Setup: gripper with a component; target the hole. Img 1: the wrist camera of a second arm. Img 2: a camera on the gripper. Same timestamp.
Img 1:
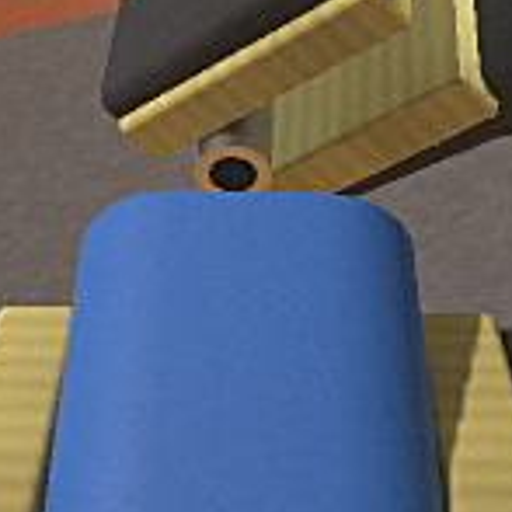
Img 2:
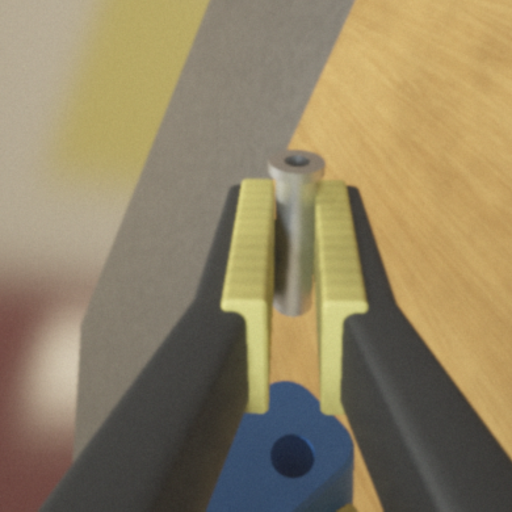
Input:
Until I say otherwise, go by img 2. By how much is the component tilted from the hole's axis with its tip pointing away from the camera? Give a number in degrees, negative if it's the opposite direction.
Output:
0

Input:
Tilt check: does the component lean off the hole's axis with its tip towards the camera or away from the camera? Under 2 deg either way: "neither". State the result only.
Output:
neither

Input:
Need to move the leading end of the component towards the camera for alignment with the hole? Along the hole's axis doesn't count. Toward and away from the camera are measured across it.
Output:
yes

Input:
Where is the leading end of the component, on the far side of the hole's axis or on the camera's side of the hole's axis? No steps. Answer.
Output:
far side
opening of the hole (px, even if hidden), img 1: [294, 385]
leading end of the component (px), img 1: [232, 174]
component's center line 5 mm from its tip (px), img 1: [234, 140]
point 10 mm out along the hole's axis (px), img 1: [292, 287]
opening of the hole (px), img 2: [292, 455]
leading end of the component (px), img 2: [292, 302]
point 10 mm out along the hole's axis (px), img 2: [292, 412]
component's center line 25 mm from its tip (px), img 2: [296, 184]
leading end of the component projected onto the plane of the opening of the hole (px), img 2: [293, 420]
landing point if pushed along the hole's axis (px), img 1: [226, 420]

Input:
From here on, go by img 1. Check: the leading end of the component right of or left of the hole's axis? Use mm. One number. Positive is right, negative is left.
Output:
-5.5

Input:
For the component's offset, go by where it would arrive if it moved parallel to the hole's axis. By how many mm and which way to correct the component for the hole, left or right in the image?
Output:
5.5 mm right
